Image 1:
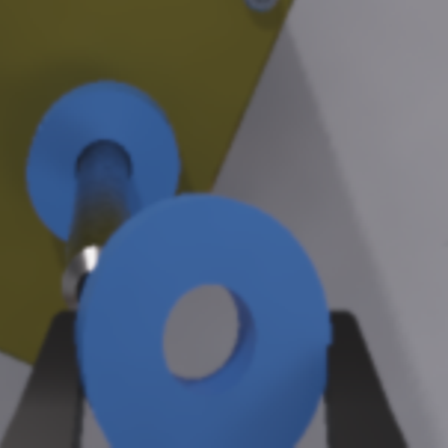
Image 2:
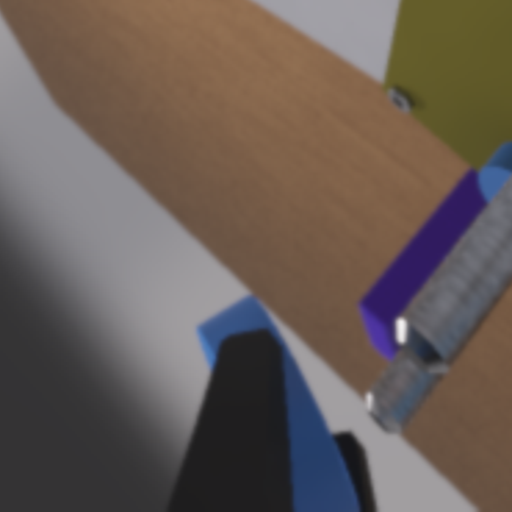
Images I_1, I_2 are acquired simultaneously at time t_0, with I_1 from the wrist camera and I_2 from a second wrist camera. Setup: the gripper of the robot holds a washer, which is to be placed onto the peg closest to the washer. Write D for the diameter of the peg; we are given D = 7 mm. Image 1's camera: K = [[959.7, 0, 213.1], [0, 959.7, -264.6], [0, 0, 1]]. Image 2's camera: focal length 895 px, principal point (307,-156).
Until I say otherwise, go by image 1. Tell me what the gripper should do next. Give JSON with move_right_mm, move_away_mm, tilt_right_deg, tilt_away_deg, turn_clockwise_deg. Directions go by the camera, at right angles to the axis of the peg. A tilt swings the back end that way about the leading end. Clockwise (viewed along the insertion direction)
{"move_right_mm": -8.9, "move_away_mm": 1.0, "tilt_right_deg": -9, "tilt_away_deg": 14, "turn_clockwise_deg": 0}
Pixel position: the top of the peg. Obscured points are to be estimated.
(96,290)
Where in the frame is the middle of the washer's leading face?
(194,325)
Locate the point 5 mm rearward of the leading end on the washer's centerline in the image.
(207,336)
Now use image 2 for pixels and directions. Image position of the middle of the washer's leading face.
(301,401)
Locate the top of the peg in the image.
(413,356)
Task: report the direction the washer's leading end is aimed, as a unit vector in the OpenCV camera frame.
[0.86, -0.36, 0.36]
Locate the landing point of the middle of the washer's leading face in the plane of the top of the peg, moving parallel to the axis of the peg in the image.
(382,301)
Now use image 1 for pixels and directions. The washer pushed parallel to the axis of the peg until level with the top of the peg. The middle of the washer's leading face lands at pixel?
(185,269)
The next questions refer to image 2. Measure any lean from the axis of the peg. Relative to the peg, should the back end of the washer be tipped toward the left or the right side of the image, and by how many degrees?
Toward the right side, 16 degrees
